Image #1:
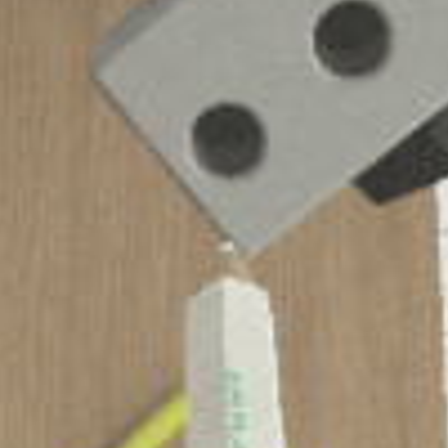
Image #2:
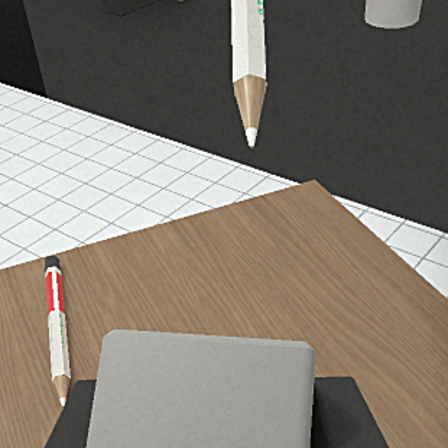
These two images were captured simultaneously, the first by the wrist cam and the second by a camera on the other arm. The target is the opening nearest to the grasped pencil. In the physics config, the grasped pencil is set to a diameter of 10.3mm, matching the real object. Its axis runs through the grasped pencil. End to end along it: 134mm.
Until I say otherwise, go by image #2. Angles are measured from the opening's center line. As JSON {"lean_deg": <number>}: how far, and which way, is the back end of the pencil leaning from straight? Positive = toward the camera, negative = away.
{"lean_deg": -3}

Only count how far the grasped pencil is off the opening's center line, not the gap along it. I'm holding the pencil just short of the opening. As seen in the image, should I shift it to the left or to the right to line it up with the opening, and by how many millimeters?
To the left, 1.5 mm

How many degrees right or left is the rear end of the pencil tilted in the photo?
6° left.

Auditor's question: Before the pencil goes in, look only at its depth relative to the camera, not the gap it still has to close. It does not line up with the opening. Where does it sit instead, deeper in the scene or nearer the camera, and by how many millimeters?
Nearer the camera, 4.2 mm

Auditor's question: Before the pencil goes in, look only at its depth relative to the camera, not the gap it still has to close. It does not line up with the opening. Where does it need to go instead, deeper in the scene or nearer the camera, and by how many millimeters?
Deeper in the scene, 4.2 mm
